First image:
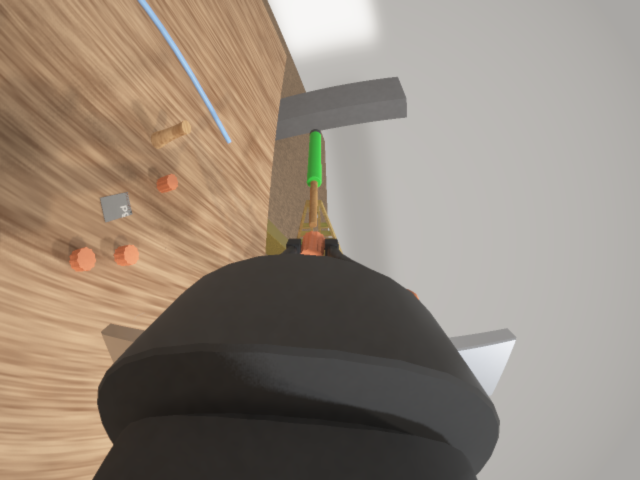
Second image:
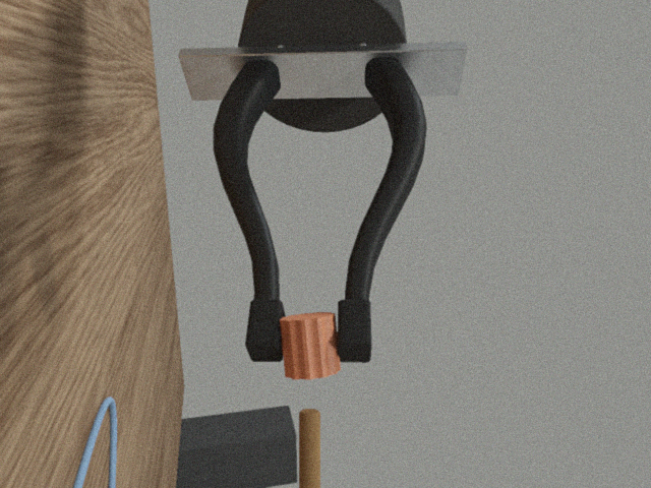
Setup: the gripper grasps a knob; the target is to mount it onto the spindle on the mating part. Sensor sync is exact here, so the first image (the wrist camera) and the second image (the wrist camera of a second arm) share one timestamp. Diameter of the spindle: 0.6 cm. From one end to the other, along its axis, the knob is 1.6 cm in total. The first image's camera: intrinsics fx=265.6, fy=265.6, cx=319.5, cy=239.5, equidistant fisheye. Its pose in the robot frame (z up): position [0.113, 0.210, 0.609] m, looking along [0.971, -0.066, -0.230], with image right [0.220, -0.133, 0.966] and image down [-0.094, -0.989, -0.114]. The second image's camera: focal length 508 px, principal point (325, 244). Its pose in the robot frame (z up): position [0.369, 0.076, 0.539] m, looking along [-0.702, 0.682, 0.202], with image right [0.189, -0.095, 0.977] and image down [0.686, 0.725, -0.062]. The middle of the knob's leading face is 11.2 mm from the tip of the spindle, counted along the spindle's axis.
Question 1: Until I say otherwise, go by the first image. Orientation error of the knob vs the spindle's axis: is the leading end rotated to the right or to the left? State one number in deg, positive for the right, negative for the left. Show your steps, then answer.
Leading end at (314, 238)
10 mm back along its center line: (312, 249)
If it were straight, that would be at (313, 249)
The difference has a component of 1.4 px to the left
At about 1.48 px/mm, that's 1.4 / 1.48 = 0.9 mm
Its back end leans asin(0.9 / 10) = 5° that way, so its leading end points to the right
=> 5

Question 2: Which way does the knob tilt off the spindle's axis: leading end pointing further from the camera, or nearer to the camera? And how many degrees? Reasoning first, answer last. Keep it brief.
Leading end at (314, 238)
10 mm back along its center line: (312, 249)
If it were straight, that would be at (313, 249)
The difference has a component of 0.0 px nearer to the camera
At about 0.91 px/mm, that's 0.0 / 0.91 = 0.0 mm
Its back end leans asin(0.0 / 10) = 0° that way
=> 0°

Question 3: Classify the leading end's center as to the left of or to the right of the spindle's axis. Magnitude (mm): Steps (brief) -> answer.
Leading end at (314, 238), spindle at (312, 225)
Gap along the axis ≈ 11.2 mm
Pushed straight on, it lands at (314, 226)
Its miss has a component of 1.6 px to the right
Scale that way ≈ 1.38 px/mm
Offset = 1.6 / 1.38 = 1.2 mm
=> Right, 1.2 mm

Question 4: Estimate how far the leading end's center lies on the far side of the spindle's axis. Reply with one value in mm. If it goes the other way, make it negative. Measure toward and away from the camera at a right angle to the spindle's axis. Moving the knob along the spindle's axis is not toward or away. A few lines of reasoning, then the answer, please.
The first image: leading end at (314, 238), spindle at (312, 225)
The second image: leading end at (312, 372), spindle at (309, 411)
Let g be the gap along the axis, d the offset away from the first image's camera, and s the offset to the right in the first image
s ≈ 1.1 mm
In the first image it looks 9.2 mm out along the axis: 0.73 g + 0.69 d = 9.2
In the second image it looks 10.2 mm out along the axis: 0.95 g - 0.3 d - 0.03 s = 10.2
Solving: g = 11.2 mm, d = 1.5 mm
=> 1.5
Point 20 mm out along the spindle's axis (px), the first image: (312, 246)
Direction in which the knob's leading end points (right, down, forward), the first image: [0.09, -0.76, 0.64]
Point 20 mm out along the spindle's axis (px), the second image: (309, 340)
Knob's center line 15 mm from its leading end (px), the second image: (307, 319)
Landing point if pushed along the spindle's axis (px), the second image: (312, 412)

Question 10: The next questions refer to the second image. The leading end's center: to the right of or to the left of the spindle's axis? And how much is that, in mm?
Right, 1.0 mm

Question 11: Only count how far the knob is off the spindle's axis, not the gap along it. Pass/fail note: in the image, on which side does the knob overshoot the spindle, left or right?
Right
